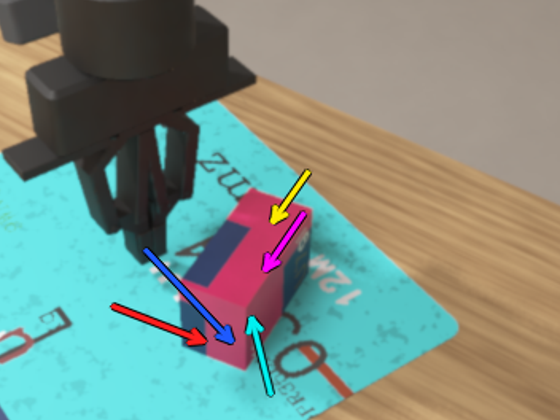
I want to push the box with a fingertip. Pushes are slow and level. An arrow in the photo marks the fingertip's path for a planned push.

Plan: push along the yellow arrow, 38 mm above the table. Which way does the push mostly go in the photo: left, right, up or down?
down

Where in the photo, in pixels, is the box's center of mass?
(247, 277)

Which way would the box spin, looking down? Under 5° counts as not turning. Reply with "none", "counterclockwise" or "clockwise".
none
